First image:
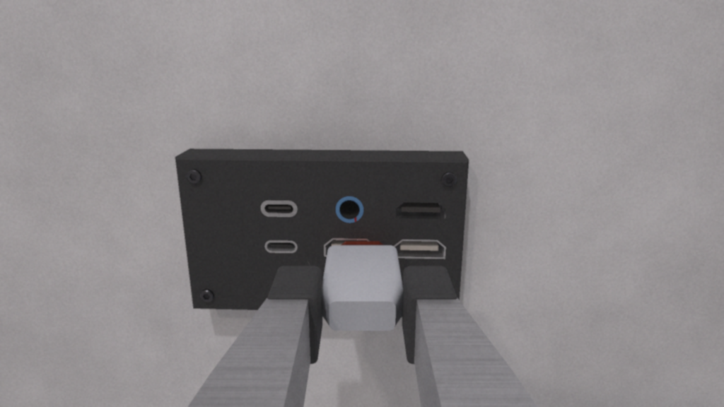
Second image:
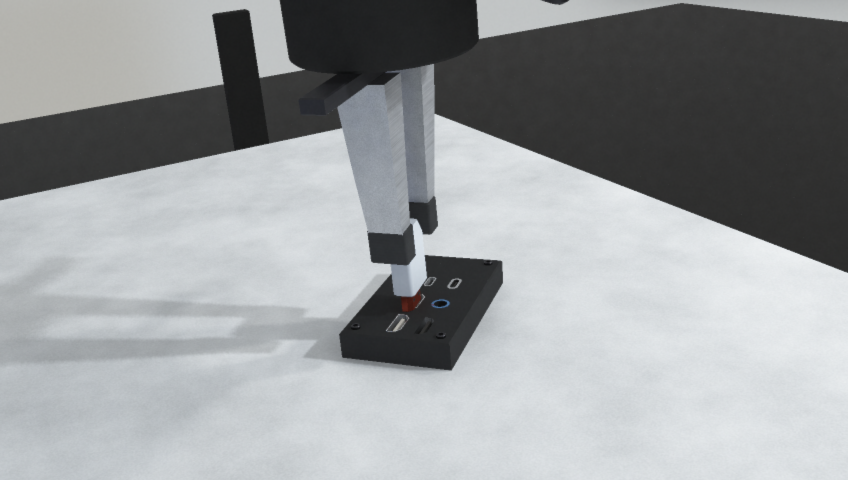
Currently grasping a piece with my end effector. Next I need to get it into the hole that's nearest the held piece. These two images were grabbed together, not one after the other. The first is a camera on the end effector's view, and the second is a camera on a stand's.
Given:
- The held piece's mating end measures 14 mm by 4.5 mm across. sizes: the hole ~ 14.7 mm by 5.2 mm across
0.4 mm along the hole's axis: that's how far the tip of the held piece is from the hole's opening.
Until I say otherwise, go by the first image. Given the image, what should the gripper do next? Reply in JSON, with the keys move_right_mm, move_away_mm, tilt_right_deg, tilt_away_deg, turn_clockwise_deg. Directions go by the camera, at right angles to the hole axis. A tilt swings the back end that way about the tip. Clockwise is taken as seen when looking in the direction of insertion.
{"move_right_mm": -3.7, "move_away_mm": 0.8, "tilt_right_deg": -2, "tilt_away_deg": 0, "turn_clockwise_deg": 0}
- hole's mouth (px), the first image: (349, 247)
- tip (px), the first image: (362, 247)
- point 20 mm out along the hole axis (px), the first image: (344, 278)
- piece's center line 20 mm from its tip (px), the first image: (362, 278)
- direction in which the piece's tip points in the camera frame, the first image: [0.00, -0.31, 0.95]
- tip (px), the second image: (412, 304)
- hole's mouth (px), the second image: (415, 301)
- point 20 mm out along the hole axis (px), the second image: (411, 260)
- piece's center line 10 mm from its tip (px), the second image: (410, 284)
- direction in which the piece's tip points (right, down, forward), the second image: [0.09, 0.90, 0.42]
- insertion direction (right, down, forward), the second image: [0.08, 0.92, 0.39]
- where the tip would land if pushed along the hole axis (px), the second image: (412, 305)
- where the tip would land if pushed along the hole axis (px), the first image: (362, 247)
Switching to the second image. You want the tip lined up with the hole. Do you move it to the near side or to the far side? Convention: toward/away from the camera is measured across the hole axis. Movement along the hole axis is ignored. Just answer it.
far side
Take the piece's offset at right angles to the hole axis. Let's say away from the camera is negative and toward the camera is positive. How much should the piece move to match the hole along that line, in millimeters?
-4 mm
